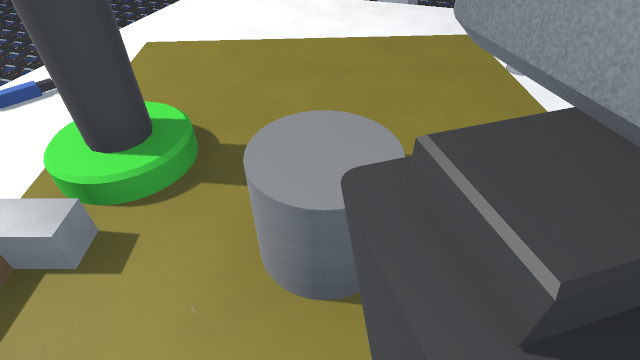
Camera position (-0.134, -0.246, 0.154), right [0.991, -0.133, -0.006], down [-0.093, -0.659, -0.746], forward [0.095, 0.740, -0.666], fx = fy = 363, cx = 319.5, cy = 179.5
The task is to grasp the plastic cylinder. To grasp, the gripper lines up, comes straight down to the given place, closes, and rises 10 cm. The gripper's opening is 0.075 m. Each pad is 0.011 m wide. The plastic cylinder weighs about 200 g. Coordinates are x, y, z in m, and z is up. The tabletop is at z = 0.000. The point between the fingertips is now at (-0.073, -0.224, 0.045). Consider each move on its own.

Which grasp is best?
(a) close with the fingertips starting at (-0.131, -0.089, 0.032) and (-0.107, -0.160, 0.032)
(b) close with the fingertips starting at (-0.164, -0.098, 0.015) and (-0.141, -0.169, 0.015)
(a)
